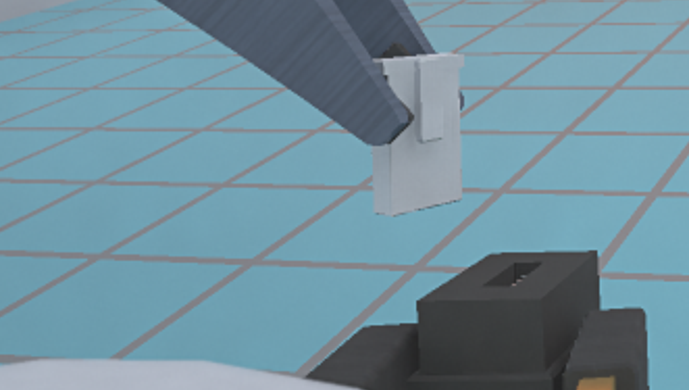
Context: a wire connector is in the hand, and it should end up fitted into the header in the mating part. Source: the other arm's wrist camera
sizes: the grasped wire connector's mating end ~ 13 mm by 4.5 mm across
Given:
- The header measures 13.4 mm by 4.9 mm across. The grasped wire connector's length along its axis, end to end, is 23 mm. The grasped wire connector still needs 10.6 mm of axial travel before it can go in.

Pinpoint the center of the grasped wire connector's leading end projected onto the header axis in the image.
(510, 203)
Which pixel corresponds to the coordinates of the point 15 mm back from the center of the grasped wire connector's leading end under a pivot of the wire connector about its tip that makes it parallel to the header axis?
(413, 108)
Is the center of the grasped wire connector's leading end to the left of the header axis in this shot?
yes
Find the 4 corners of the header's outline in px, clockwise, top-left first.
(480, 286), (514, 262), (544, 262), (513, 286)
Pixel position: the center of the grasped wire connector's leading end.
(419, 207)
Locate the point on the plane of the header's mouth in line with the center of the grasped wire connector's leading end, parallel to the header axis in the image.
(423, 276)
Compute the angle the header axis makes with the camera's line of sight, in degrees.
76
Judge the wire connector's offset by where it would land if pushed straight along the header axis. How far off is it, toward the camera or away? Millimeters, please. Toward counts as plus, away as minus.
-5 mm
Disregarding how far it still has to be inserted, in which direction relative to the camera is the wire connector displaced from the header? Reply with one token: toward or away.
away
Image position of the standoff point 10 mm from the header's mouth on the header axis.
(510, 208)
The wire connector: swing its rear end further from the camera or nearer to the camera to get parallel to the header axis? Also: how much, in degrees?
1° further
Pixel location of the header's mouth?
(513, 273)
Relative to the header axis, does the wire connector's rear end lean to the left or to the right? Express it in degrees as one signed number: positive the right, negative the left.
1
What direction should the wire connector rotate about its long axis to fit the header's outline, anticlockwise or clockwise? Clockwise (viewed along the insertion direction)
anticlockwise
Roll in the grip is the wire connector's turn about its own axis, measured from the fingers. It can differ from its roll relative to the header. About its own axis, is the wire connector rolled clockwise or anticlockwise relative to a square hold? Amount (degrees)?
27° clockwise
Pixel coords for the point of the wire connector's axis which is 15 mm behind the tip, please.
(416, 108)
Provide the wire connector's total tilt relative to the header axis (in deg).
2
